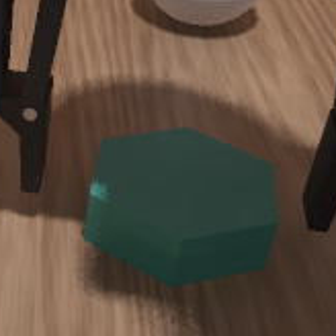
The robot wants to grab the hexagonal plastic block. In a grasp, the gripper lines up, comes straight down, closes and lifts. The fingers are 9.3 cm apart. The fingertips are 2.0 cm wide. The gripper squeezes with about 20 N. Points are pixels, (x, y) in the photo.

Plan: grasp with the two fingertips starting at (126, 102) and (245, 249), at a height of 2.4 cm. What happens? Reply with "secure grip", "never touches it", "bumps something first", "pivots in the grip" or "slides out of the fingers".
never touches it
